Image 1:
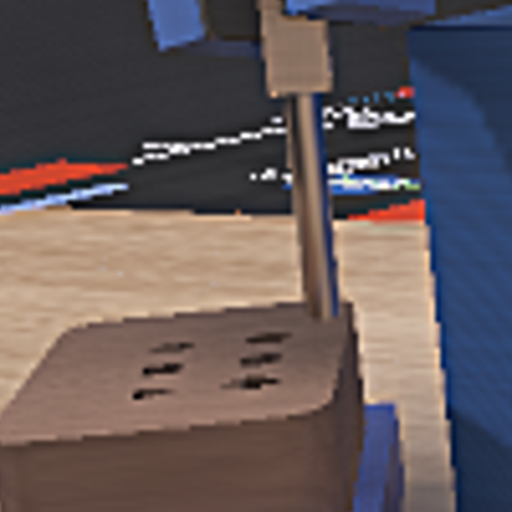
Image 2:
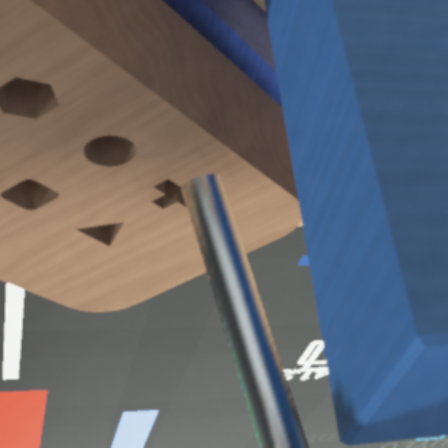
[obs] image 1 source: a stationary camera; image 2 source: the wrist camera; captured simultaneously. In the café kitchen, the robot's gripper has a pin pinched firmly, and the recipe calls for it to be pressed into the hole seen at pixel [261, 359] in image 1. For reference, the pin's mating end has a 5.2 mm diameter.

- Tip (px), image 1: (323, 310)
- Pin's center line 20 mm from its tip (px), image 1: (310, 184)
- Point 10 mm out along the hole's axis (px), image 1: (253, 292)
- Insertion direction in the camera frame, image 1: [0.12, 0.96, 0.25]
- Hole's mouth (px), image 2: (110, 151)
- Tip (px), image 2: (201, 183)
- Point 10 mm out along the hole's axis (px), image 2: (109, 214)
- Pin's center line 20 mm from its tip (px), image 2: (248, 333)
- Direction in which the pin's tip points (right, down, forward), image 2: [-0.35, -0.85, 0.40]
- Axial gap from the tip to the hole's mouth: 7.4 mm
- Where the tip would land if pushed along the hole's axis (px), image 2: (197, 138)
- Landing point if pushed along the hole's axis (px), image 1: (329, 361)
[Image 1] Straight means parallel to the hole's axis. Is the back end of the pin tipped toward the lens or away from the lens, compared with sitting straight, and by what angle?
Toward the lens, 18°
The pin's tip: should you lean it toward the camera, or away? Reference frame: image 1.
toward
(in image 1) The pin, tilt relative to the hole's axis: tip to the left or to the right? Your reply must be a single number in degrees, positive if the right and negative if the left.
-1
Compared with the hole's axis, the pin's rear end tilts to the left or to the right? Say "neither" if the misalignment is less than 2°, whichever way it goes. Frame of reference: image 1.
neither
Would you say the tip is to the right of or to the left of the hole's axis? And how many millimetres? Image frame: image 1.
9.7 mm right
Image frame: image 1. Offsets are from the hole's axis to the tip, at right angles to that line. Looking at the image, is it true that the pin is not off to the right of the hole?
No
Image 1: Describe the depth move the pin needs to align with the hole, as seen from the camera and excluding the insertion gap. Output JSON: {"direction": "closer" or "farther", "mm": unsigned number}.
{"direction": "farther", "mm": 6.6}
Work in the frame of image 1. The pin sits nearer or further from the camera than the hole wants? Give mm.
Nearer, 6.6 mm.
